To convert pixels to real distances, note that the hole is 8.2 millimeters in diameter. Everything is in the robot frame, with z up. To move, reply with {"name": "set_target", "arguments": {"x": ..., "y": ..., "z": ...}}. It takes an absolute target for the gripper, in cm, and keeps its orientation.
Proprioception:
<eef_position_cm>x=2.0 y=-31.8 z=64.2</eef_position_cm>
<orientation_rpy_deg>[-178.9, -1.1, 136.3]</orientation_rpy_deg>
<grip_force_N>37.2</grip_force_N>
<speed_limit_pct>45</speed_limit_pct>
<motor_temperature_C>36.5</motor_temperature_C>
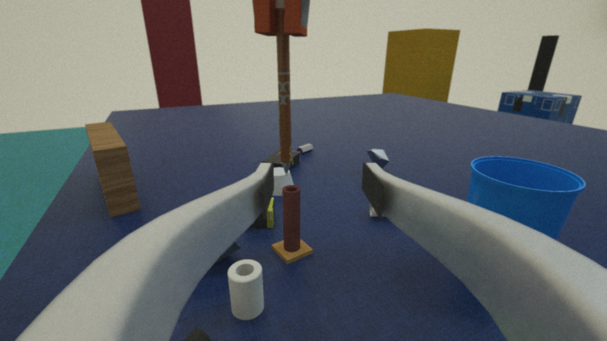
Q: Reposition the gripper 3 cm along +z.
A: {"name": "set_target", "arguments": {"x": 2.0, "y": -31.8, "z": 67.2}}
